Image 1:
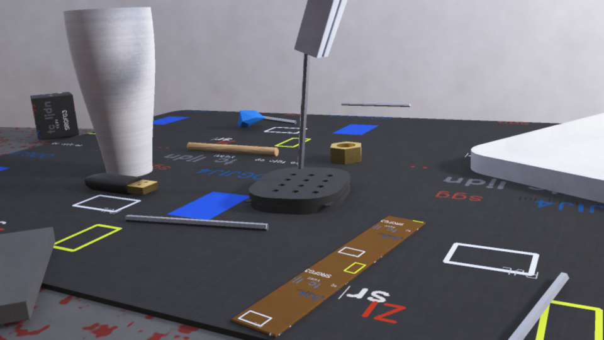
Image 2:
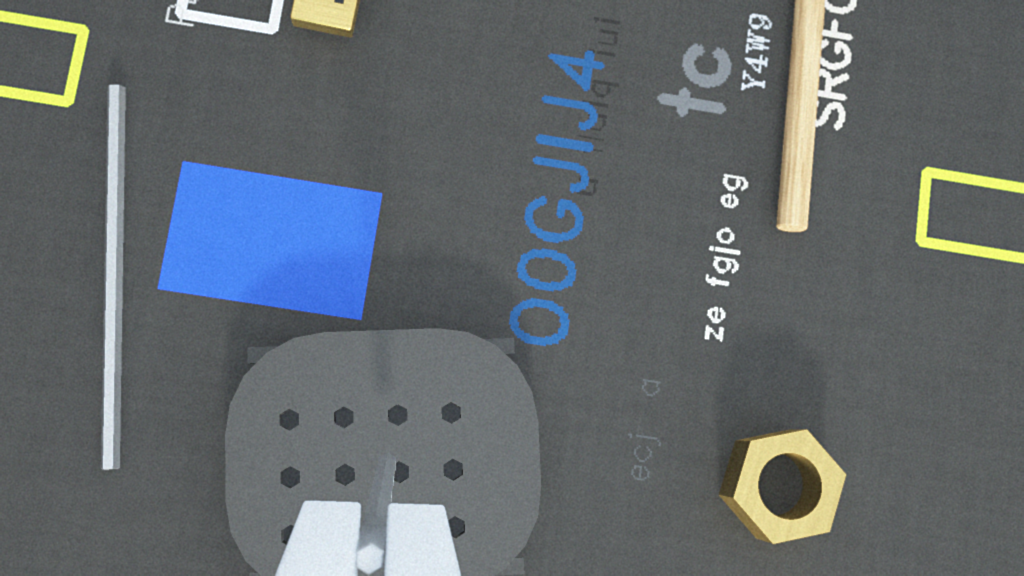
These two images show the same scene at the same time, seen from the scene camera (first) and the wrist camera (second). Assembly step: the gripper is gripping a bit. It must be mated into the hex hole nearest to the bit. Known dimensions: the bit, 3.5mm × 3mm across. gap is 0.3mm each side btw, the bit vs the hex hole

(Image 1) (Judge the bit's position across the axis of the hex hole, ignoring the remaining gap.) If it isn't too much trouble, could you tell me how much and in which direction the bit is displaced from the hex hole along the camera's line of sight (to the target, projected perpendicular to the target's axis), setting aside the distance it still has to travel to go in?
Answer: 1.2 mm toward the camera
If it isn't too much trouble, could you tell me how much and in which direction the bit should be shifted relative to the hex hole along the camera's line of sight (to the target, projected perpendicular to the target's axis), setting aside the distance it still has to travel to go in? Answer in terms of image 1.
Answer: 1.2 mm away from the camera
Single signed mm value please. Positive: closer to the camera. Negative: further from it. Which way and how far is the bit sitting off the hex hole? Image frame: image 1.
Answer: 1.2
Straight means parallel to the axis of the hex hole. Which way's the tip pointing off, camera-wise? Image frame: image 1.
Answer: Away from the camera.
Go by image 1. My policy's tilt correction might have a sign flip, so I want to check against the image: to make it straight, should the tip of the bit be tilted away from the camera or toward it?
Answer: The tip should be tilted toward the camera.
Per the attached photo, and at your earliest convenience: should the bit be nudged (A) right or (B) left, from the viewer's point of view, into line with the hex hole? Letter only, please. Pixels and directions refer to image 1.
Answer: A
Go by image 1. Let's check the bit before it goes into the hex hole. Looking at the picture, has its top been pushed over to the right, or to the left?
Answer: Right
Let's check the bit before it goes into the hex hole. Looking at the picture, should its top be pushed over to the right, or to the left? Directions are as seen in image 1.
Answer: Left
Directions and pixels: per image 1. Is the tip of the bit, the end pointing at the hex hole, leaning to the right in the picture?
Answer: No
